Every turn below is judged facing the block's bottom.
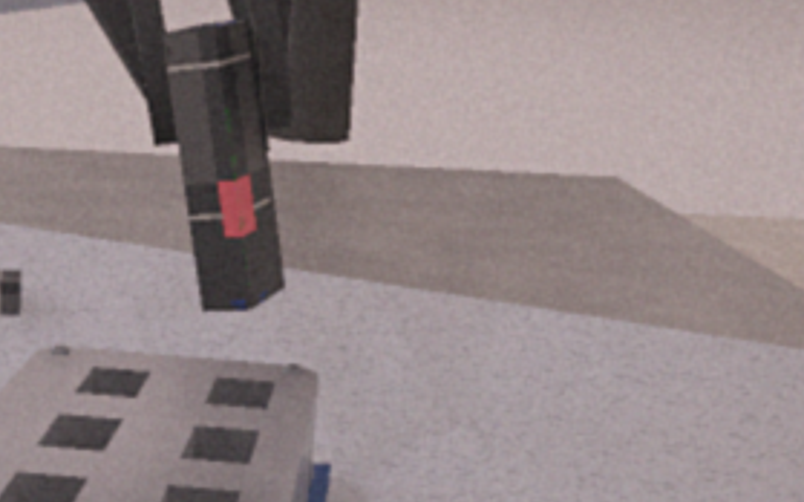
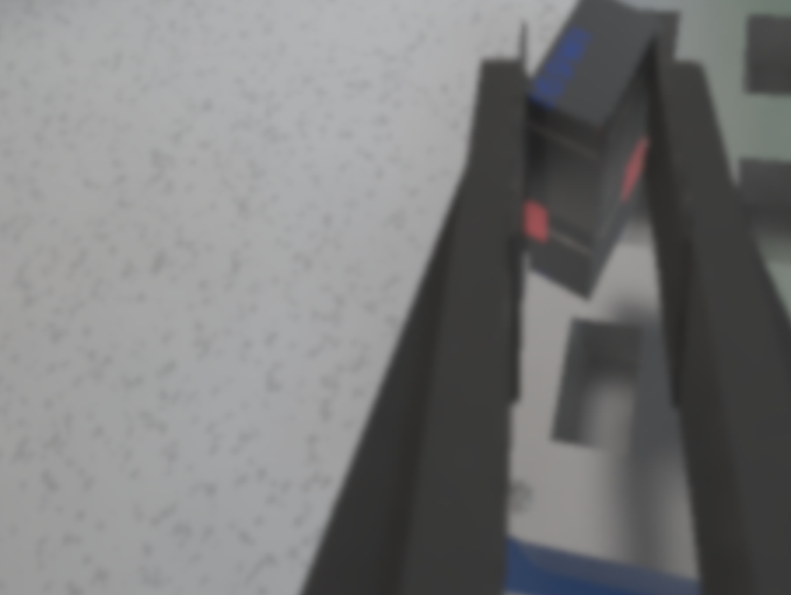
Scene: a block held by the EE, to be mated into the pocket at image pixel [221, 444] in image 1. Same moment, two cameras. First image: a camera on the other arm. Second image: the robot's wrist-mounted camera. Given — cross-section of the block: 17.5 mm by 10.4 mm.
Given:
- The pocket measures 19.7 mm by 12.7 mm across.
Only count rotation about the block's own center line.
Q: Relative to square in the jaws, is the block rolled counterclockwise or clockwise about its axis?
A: counterclockwise
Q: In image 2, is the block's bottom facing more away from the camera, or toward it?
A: away
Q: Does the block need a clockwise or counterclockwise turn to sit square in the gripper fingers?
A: clockwise
